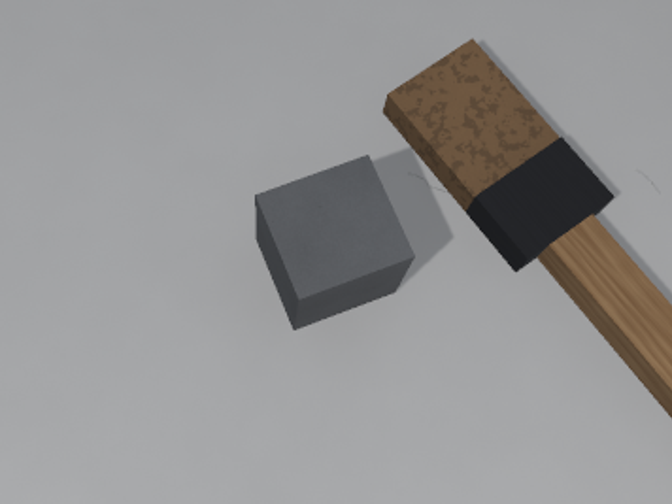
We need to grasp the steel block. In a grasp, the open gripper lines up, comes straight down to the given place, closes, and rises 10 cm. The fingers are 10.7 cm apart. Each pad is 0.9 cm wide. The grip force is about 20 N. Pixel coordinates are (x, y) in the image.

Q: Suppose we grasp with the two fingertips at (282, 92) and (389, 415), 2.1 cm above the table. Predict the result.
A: It's held firmly, and lifts cleanly.
